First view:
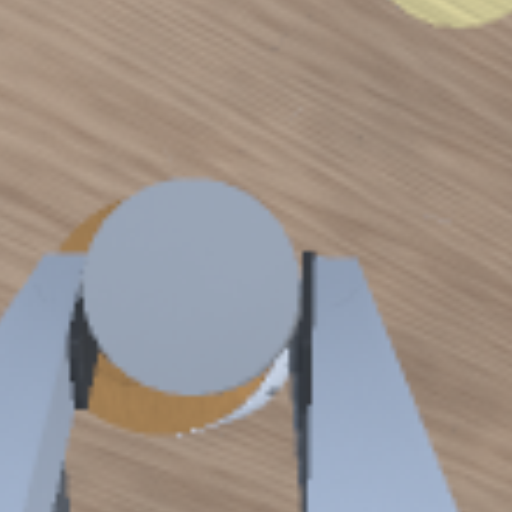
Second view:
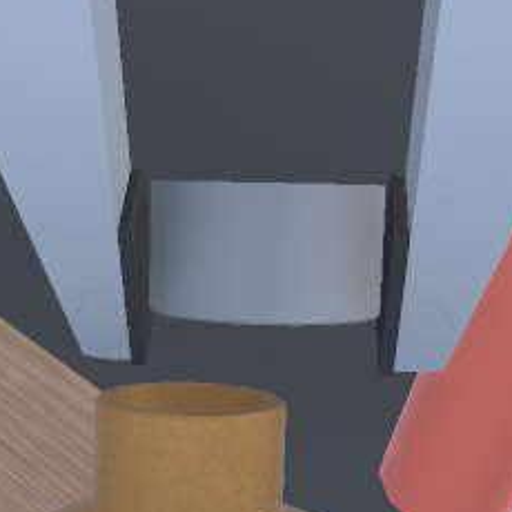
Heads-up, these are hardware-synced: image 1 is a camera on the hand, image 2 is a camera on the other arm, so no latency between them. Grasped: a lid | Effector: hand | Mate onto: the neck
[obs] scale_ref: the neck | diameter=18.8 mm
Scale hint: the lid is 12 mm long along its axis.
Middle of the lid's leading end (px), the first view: [201, 293]
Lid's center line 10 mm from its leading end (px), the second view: [266, 208]
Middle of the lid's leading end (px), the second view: [262, 311]
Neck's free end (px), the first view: [149, 307]
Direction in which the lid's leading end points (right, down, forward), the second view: [-0.02, 0.99, 0.11]

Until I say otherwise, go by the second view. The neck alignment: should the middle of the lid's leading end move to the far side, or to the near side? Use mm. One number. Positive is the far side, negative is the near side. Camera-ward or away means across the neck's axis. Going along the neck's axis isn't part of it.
-0.8

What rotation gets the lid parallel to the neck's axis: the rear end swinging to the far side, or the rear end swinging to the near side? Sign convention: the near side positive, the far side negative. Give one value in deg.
0
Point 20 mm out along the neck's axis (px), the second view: [195, 192]
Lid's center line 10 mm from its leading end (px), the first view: [193, 287]
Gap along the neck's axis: 8.6 mm
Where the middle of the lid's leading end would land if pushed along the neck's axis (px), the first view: [207, 297]
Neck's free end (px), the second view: [190, 397]
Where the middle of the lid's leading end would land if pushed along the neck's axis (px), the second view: [259, 398]
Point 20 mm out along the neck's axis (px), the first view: [126, 298]

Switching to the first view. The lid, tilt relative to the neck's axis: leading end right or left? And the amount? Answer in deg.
0°

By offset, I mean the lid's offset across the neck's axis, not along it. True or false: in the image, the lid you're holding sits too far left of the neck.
False
